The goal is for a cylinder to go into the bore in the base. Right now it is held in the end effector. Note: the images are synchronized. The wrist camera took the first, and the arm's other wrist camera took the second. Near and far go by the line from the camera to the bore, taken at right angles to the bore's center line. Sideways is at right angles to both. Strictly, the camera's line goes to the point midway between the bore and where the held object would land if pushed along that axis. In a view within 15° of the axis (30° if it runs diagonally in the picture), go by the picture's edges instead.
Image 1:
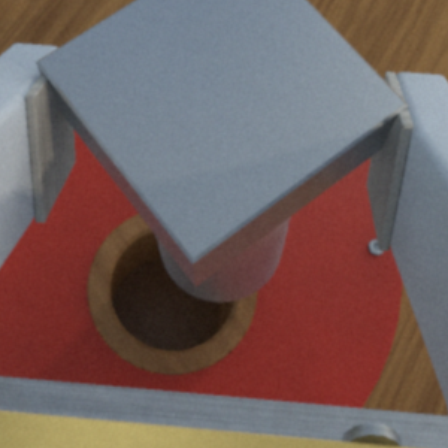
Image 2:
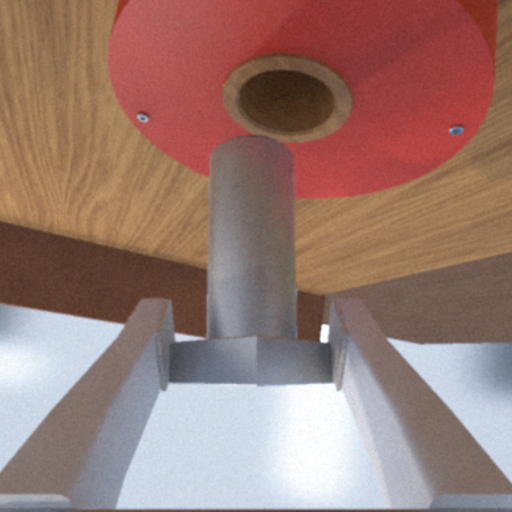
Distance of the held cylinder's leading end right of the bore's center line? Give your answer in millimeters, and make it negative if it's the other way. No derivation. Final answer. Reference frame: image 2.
-10.0
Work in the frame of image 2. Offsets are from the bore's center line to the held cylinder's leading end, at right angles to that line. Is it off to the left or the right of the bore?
left
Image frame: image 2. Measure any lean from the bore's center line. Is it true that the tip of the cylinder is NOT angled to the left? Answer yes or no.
no
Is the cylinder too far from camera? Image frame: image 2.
Yes
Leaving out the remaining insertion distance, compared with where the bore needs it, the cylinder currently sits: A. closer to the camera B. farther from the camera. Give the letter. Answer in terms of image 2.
B
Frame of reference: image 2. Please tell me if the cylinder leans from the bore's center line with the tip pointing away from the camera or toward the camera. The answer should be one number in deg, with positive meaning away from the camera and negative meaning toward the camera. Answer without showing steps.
0
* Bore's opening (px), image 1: [173, 287]
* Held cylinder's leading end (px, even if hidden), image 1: [221, 244]
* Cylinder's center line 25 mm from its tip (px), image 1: [221, 211]
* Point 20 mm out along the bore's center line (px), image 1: [179, 268]
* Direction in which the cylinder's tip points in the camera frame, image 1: [0.00, 0.36, 0.93]
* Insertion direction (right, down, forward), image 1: [-0.13, 0.34, 0.93]
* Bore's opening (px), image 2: [286, 106]
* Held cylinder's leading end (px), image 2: [251, 155]
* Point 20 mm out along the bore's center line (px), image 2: [279, 157]
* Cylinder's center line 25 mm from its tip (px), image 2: [251, 218]
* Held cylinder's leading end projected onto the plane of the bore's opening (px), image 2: [257, 118]
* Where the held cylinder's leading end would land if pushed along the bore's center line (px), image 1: [214, 259]
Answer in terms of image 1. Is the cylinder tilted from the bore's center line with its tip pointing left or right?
Right
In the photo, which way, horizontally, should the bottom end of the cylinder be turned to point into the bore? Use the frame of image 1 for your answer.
Left
